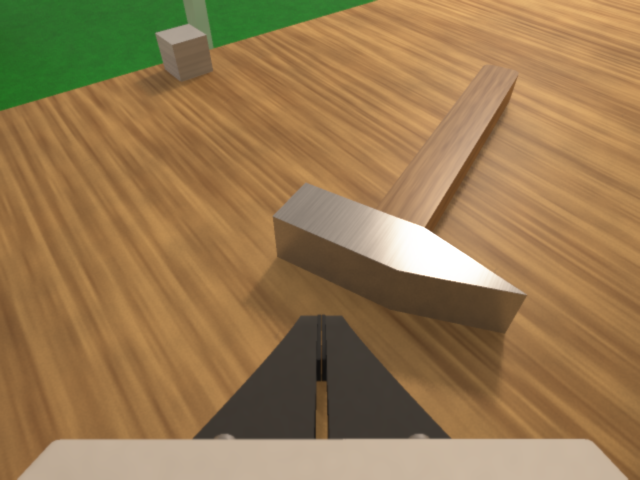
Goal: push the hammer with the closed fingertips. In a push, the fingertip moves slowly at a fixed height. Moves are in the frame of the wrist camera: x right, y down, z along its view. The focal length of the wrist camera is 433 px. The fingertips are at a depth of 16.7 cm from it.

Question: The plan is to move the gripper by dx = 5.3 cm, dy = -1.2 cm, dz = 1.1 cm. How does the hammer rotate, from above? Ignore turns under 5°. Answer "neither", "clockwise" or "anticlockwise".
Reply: anticlockwise

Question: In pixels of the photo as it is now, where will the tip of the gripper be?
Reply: [450, 290]

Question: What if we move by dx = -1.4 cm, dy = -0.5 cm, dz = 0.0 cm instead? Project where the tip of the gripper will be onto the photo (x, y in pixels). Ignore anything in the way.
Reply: [286, 309]

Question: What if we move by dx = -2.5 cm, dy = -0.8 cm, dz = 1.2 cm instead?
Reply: [261, 297]

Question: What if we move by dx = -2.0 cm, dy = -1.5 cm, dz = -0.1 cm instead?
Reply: [269, 285]
